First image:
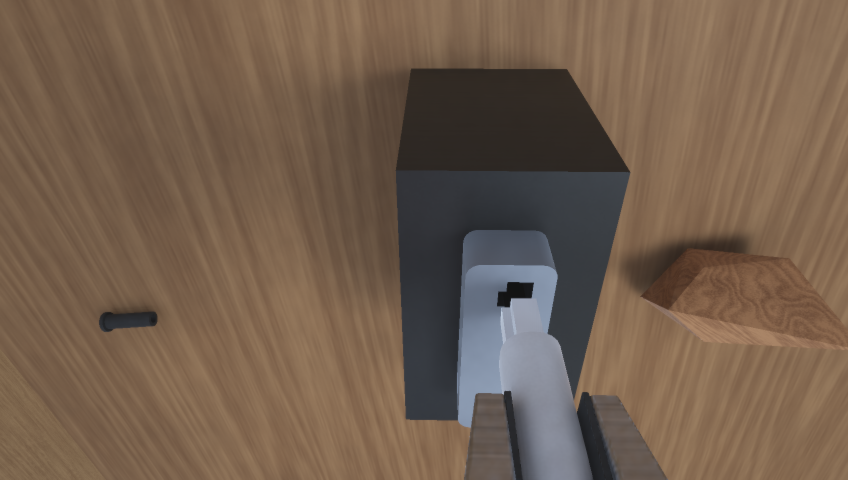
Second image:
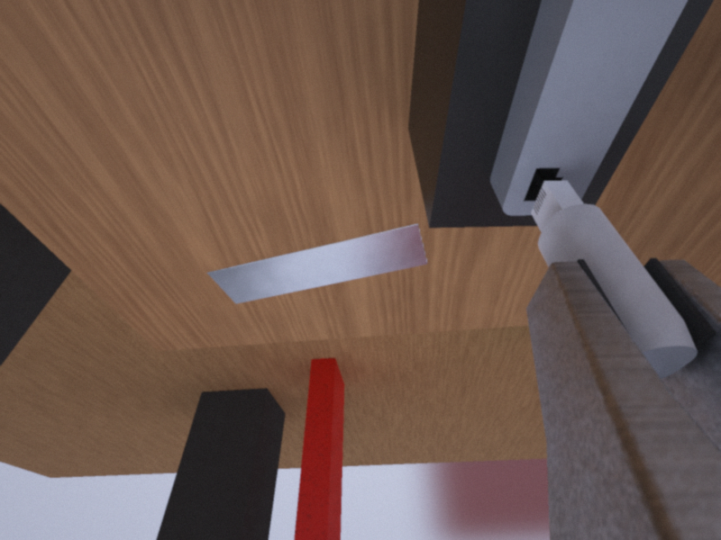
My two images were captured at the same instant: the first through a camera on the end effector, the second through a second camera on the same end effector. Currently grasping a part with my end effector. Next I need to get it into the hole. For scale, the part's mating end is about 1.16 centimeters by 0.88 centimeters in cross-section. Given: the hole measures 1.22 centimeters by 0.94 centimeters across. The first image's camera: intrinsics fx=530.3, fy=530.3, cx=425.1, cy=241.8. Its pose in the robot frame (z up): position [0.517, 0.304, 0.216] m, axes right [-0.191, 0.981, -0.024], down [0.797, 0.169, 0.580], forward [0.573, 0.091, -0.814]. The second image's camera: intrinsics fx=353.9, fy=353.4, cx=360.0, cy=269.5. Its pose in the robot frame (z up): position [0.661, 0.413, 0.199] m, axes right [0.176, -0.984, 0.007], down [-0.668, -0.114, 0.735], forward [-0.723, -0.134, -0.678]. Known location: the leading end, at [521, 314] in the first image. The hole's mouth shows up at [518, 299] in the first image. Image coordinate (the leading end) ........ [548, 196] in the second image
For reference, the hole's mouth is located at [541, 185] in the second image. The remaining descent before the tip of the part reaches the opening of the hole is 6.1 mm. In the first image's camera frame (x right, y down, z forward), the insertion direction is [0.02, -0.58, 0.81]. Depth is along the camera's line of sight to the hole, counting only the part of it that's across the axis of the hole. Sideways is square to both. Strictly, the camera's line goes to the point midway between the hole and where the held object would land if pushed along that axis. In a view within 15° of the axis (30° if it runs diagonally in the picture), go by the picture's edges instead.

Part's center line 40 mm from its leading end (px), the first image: [545, 447]
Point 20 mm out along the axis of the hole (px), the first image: [528, 353]
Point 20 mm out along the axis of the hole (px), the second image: [566, 226]
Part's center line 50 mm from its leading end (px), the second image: [636, 341]
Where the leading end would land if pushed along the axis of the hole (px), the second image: [540, 185]
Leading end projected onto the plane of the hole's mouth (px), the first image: [518, 299]
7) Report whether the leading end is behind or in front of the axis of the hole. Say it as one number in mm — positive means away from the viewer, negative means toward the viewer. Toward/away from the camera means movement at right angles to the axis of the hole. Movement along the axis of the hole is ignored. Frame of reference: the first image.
0
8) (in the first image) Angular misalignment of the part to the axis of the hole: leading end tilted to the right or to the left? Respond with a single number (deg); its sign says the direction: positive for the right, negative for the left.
0
